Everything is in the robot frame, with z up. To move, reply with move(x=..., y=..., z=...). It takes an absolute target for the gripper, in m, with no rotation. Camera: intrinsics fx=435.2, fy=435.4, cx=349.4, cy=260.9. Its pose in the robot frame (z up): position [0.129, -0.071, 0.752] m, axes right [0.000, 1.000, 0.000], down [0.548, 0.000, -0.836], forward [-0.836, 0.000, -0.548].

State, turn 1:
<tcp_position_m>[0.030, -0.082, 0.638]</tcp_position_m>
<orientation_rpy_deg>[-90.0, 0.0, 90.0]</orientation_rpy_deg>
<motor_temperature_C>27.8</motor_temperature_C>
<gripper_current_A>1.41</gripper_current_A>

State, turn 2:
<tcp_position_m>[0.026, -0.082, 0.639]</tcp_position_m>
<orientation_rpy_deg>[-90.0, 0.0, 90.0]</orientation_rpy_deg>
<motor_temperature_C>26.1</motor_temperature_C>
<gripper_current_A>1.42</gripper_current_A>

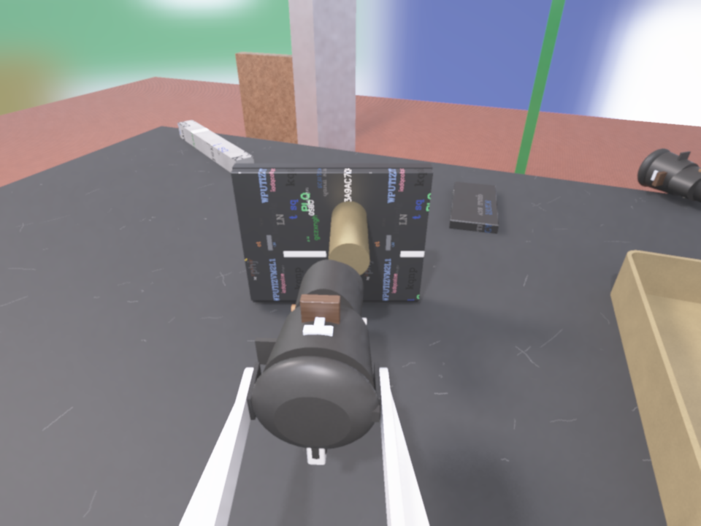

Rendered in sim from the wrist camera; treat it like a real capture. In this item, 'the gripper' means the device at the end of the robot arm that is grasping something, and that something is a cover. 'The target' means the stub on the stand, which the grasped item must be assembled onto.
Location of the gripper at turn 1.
[0.030, -0.082, 0.638]
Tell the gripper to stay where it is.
move(x=0.026, y=-0.082, z=0.639)
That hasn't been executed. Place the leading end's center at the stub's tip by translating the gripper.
move(x=0.003, y=-0.075, z=0.637)
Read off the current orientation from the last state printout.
[-90.0, 0.0, 90.0]
